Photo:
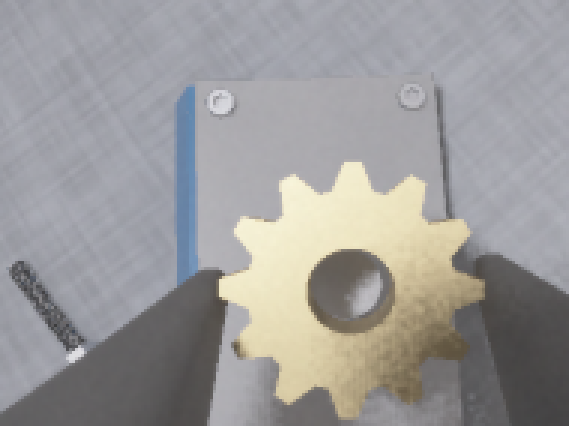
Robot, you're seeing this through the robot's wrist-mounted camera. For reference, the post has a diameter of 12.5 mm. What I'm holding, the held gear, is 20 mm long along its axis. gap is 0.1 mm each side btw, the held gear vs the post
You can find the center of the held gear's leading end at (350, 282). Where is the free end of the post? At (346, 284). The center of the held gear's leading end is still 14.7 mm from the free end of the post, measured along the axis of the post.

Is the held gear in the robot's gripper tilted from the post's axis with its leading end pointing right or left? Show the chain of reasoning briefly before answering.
Leading end at (350, 282)
10 mm back along its center line: (351, 286)
If it were straight, that would be at (357, 277)
The difference has a component of 6.3 px left
At about 6.55 px/mm, that's 6.3 / 6.55 = 1.0 mm
Its tail end leans asin(1.0 / 10) = 6° that way, so its leading end points right
Answer: right

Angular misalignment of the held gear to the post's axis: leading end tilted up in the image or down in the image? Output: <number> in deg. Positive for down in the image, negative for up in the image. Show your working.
Leading end at (350, 282)
10 mm back along its center line: (351, 286)
If it were straight, that would be at (357, 277)
The difference has a component of 9.0 px down in the image
At about 6.34 px/mm, that's 9.0 / 6.34 = 1.4 mm
Its tail end leans asin(1.4 / 10) = 8° that way, so its leading end points up in the image
Answer: -8

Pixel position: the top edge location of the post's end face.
(345, 249)

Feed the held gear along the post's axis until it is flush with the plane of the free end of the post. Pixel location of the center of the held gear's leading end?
(342, 288)

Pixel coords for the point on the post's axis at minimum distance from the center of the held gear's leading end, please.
(354, 277)
